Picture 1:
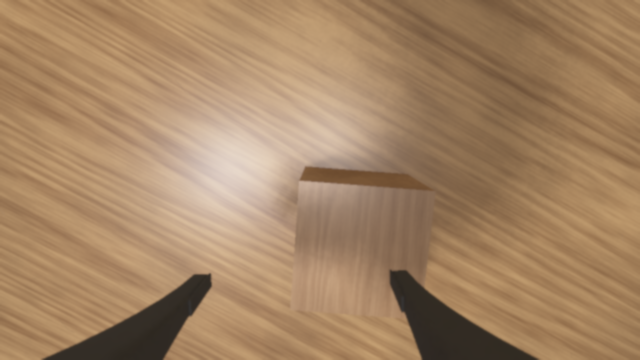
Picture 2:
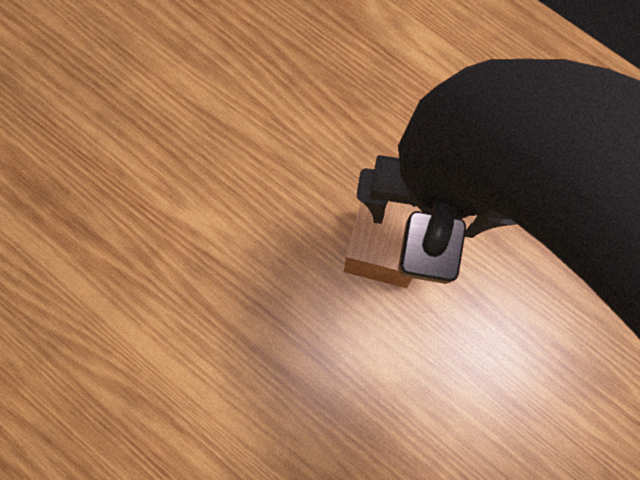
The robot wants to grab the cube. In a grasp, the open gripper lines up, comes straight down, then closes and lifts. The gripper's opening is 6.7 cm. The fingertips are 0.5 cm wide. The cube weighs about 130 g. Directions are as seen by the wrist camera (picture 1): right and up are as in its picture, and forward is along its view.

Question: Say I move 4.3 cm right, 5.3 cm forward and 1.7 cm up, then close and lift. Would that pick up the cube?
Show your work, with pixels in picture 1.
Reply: Open fingertips: (323, 221) and (455, 218)
Their height above the table: 3.2 cm
Way in: a finger hits the cube at (323, 241).
Answer: No

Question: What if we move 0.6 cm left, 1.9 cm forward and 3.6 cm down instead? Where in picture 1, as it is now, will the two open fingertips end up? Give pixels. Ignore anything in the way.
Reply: (208, 354) and (366, 351)

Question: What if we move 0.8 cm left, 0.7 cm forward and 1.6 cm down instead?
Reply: (195, 315) and (365, 312)

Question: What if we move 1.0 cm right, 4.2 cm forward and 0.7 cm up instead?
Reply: (256, 243) and (395, 241)
